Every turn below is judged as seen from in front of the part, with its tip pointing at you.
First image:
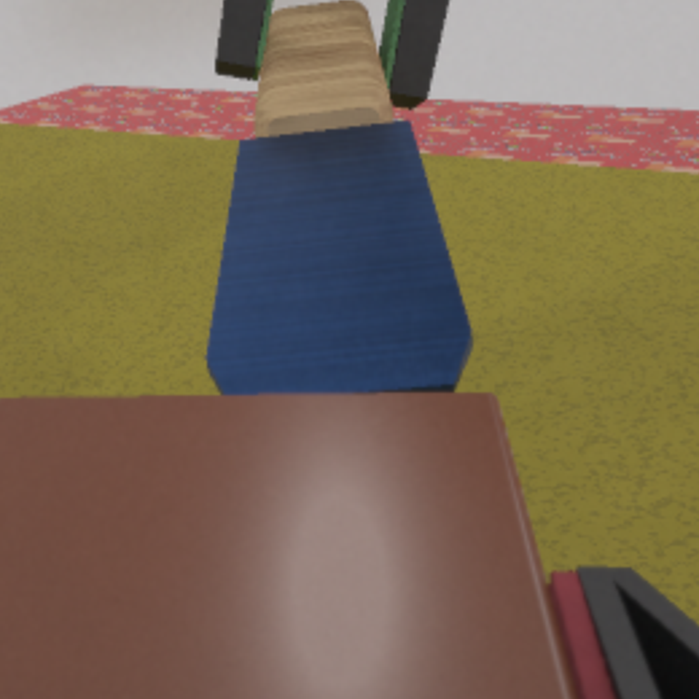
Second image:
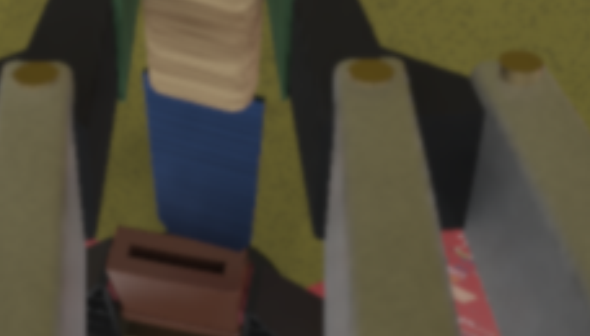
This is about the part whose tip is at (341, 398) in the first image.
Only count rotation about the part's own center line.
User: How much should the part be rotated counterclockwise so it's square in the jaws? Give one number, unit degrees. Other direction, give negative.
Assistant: -18
